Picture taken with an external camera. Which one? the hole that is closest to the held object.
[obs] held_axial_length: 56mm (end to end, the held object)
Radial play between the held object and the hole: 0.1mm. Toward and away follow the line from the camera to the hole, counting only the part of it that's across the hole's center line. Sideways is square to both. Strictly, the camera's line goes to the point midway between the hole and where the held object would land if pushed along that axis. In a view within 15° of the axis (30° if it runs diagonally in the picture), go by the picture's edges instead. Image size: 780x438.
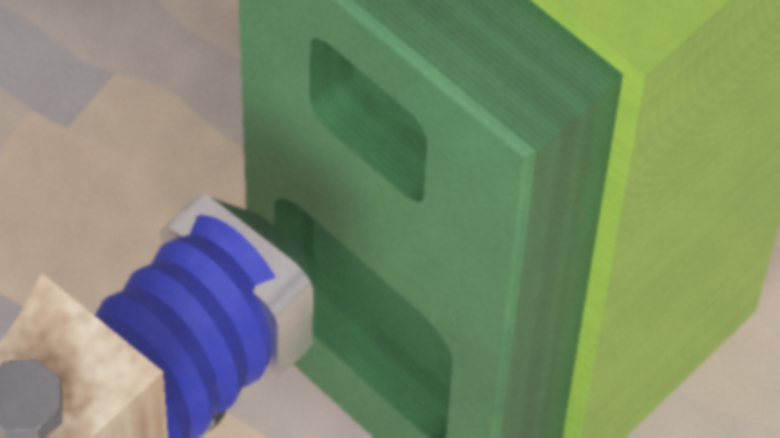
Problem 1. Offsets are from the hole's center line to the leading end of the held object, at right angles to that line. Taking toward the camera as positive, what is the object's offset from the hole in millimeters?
-14.9 mm
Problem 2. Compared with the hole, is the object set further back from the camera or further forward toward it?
Further back
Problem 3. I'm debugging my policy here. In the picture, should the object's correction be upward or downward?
Upward
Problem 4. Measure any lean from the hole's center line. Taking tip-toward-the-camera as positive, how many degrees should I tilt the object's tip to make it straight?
3 degrees
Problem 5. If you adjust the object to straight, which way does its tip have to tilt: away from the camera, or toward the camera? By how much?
Toward the camera, 3 degrees
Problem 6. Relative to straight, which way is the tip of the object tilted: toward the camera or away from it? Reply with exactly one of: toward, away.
away
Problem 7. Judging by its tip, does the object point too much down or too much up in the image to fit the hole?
up
